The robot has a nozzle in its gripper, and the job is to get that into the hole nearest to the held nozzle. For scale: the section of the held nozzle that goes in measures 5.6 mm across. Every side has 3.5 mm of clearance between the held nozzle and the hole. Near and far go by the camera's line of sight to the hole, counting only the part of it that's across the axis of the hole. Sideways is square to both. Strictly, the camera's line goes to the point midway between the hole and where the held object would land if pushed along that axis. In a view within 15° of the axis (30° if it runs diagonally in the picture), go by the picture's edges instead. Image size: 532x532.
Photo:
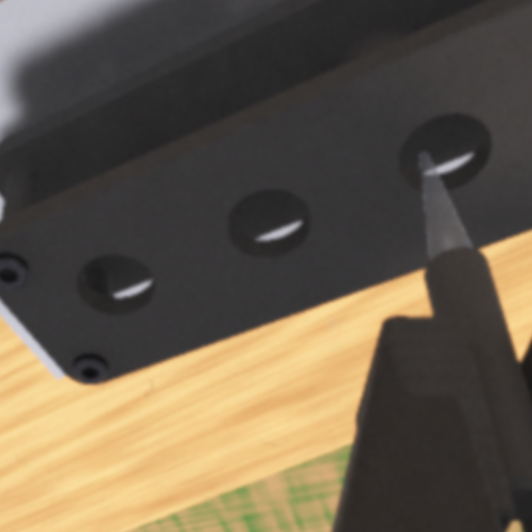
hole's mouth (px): [444, 154]
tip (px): [423, 154]
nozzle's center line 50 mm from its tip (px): [502, 440]
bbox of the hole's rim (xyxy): [398, 113, 492, 192]
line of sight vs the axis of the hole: 37 deg
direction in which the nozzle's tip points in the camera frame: [0.00, -0.80, 0.60]
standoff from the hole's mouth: 0.2 mm
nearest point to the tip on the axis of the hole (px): [444, 155]
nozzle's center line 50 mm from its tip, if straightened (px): [503, 439]
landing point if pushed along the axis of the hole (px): [423, 154]
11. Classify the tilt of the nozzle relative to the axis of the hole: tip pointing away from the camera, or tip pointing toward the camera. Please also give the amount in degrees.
0 deg
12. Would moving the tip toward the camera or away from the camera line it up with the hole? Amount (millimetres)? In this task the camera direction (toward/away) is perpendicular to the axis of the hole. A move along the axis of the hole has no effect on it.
away, 1.3 mm
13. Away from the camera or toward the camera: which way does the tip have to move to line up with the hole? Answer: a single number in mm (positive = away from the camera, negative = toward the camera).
1.3
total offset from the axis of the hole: 2.9 mm
